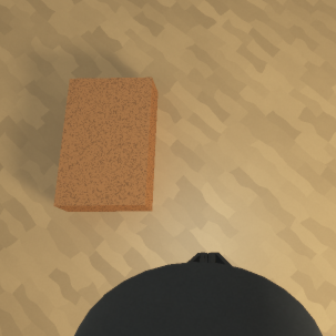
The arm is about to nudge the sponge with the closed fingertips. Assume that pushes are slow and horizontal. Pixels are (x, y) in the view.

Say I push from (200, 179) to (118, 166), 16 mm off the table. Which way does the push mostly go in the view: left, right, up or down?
left

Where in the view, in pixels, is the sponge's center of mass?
(110, 144)

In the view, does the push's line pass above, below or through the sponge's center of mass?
Below it

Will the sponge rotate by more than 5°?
Yes
